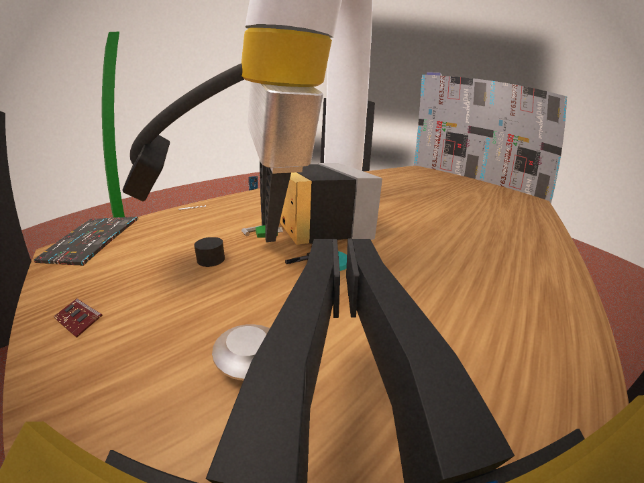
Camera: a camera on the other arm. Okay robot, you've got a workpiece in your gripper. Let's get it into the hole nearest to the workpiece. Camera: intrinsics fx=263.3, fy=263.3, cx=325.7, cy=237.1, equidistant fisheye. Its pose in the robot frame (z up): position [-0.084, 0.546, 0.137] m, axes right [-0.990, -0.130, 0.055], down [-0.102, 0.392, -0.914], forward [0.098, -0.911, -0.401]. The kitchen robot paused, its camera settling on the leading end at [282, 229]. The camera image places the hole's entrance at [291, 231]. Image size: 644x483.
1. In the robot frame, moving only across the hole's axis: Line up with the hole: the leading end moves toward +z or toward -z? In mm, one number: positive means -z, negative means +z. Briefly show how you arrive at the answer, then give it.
Move toward the bottom of the picture ≈ 3.3 mm, along [-0.20, 0.34, -0.92]
Move away from the viewer ≈ 2.6 mm, along [0.47, -0.79, -0.39]
z: 3.3 × -0.92 + 2.6 × -0.39 = -4.0 mm
So: 4.0
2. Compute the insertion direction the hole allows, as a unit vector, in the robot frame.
[-0.86, -0.51, 0.00]
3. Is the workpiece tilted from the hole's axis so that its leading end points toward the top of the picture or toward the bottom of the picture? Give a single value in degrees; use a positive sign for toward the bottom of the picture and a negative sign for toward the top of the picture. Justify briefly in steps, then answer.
Leading end at [282, 229]
30 mm back along its center line: [257, 232]
If it were straight, that would be at [257, 232]
The difference has a component of 0.0 px toward the top of the picture
At about 0.88 px/mm, that's 0.0 / 0.88 = 0.0 mm
Its back end leans asin(0.0 / 30) = 0° that way
So: 0
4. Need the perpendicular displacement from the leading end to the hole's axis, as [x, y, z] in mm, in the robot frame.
[0.6, -0.9, -4.1]
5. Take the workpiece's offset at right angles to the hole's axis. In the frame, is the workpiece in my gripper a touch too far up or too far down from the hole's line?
up
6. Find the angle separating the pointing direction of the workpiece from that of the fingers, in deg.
90 degrees
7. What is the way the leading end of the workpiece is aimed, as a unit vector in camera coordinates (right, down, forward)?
[0.92, -0.11, 0.38]
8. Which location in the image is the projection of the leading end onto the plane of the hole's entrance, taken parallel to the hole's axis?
[292, 228]
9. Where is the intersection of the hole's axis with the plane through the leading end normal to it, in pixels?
[282, 232]
